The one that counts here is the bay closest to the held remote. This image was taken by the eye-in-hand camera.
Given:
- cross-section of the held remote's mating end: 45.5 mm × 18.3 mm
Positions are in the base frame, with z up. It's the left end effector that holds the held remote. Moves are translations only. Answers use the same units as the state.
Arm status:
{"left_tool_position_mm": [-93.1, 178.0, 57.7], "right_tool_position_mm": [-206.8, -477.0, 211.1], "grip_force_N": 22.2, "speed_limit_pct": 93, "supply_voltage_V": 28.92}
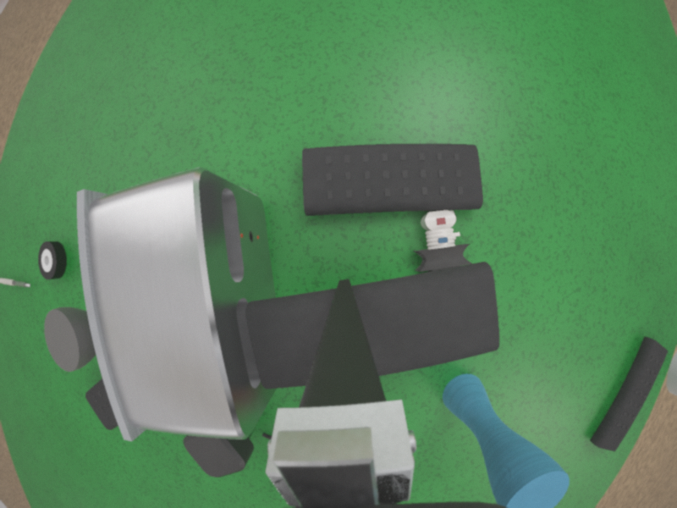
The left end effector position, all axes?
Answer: [-93.1, 178.0, 57.7]

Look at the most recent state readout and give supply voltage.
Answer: 28.92 V
